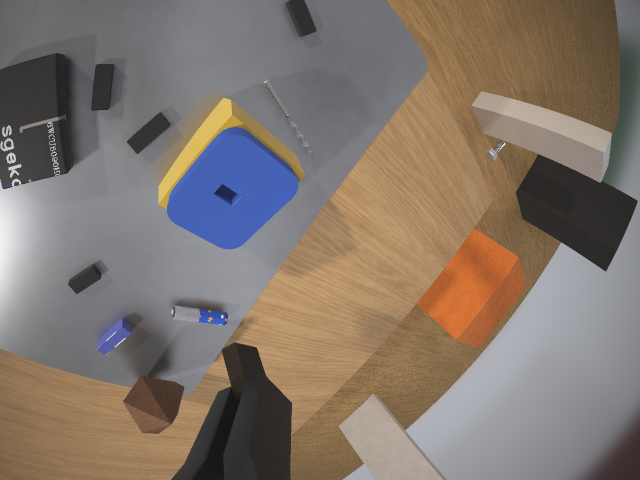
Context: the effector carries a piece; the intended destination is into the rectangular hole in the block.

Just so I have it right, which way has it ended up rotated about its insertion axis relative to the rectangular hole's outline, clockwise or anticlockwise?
Clockwise
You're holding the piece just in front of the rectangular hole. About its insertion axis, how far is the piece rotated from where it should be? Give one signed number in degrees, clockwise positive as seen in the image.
+11°
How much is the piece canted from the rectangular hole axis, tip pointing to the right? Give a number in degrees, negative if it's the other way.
-6
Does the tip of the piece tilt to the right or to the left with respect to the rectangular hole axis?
left
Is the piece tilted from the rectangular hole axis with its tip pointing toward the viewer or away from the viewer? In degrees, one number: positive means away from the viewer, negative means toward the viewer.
-8
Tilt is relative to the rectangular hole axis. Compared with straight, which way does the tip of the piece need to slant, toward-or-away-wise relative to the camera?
Away from the camera
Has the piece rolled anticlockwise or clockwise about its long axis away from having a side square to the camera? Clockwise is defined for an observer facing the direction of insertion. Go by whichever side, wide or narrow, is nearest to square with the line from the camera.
anticlockwise
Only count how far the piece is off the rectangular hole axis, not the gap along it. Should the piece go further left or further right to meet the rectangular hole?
right
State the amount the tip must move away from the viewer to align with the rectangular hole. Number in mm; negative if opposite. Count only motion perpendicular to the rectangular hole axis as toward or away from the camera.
4.5
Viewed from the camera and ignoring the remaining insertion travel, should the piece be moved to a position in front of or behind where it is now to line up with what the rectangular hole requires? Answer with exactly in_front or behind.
behind
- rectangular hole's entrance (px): (227, 195)
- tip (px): (239, 346)
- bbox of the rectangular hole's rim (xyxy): [214, 184, 240, 205]
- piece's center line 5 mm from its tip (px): (243, 362)
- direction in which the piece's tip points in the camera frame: [-0.37, -0.76, 0.54]
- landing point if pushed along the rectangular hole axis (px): (223, 187)
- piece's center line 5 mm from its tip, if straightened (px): (241, 362)
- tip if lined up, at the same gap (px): (247, 352)
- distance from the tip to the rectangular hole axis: 4.9 mm
